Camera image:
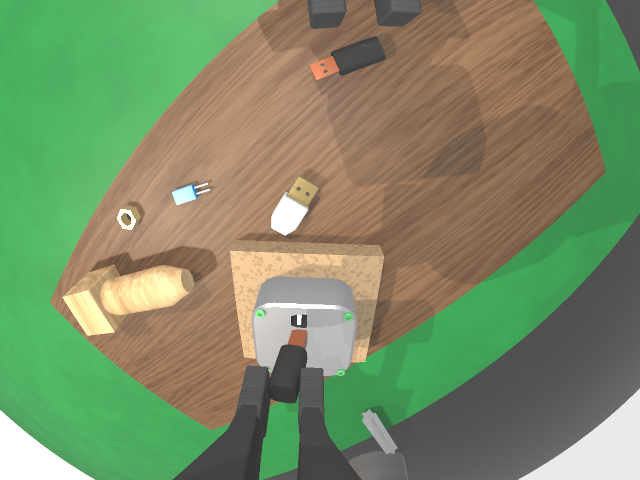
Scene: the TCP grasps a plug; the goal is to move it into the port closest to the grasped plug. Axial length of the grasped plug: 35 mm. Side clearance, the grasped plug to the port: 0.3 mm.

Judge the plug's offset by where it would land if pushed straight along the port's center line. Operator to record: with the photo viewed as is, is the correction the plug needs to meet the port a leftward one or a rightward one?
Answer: Leftward
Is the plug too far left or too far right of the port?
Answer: right
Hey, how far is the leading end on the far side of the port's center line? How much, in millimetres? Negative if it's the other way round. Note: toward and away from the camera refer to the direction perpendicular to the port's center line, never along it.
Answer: 1.9
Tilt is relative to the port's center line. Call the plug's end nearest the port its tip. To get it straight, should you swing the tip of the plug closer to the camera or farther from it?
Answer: farther
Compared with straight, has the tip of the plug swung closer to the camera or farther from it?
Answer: closer
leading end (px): (299, 334)
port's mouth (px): (298, 321)
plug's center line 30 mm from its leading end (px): (284, 385)
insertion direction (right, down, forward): [0.00, -0.42, 0.91]
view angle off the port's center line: 40°
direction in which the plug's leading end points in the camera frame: [0.17, -0.48, 0.86]
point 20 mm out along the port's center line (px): (296, 349)
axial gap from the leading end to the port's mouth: 7.8 mm
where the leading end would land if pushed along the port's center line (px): (300, 324)
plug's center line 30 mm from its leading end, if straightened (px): (296, 383)
